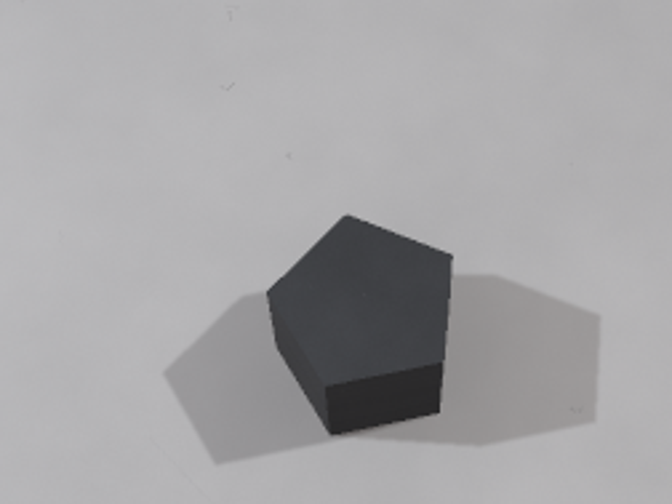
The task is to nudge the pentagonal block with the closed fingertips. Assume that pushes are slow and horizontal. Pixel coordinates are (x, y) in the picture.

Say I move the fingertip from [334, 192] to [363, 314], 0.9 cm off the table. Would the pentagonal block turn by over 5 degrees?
No.
